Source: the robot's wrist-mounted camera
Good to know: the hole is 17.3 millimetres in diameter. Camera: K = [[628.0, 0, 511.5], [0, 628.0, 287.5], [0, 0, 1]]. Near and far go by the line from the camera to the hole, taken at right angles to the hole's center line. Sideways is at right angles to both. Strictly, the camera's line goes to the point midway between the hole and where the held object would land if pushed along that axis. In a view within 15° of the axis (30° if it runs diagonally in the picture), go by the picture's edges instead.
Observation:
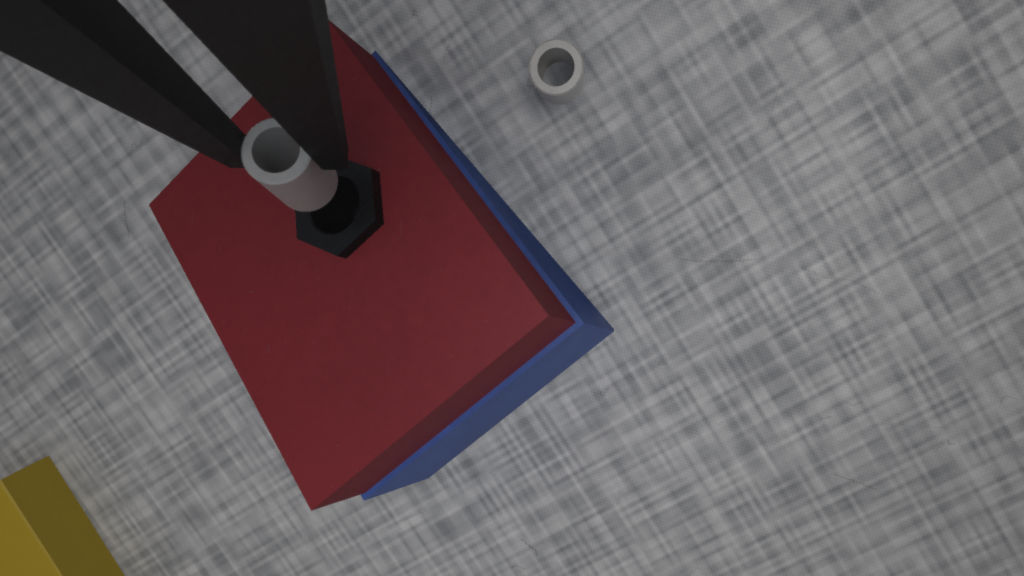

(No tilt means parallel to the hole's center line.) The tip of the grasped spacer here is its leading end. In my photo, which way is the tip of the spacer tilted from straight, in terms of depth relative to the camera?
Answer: Away from the camera
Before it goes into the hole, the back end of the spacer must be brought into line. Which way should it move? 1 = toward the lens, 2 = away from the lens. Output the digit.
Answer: 2
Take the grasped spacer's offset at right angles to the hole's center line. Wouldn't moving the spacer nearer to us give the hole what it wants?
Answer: Yes
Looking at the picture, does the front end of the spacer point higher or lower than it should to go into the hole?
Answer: lower
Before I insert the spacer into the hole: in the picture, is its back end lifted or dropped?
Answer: Lifted
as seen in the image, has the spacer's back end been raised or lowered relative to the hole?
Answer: it's been raised.
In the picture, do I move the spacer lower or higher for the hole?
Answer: Move it lower in the picture.
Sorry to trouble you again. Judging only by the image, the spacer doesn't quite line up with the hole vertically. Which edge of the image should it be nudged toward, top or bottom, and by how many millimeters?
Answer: Bottom, 3.0 mm
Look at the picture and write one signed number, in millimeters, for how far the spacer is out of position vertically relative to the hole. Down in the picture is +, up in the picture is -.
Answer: -3.0 mm
